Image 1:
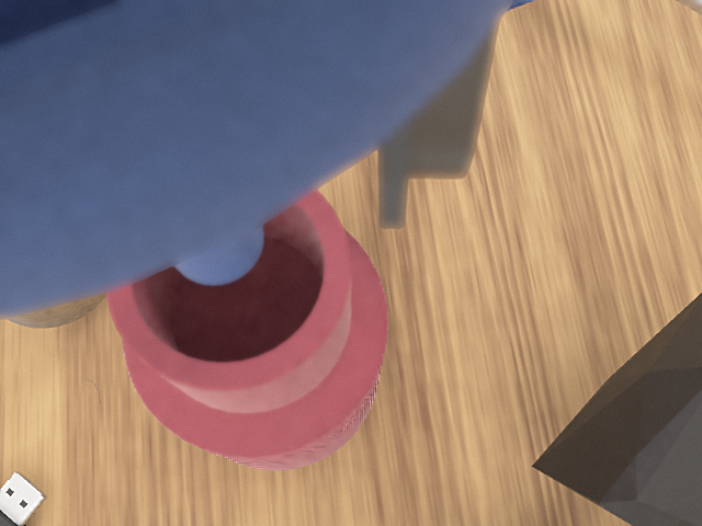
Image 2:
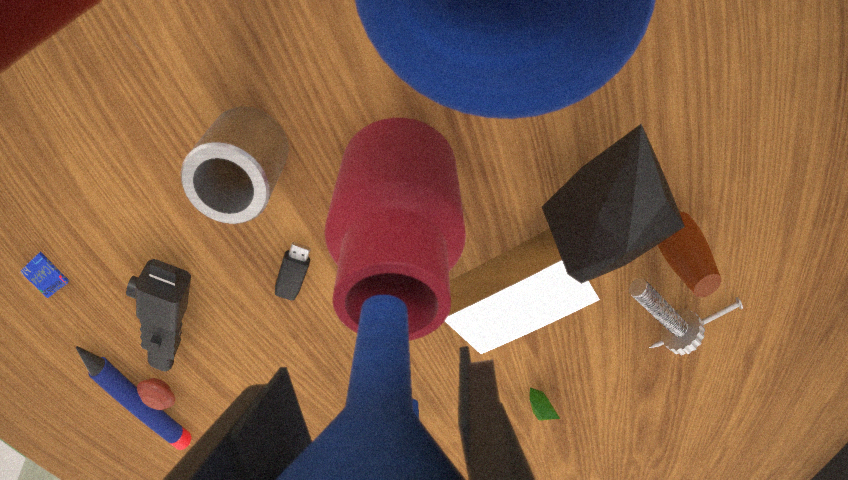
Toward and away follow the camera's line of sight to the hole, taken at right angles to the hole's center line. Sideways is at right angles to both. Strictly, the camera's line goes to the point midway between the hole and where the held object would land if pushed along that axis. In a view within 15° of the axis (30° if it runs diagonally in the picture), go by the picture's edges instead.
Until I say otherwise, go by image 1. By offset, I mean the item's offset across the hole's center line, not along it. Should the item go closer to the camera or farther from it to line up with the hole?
Closer
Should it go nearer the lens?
Yes
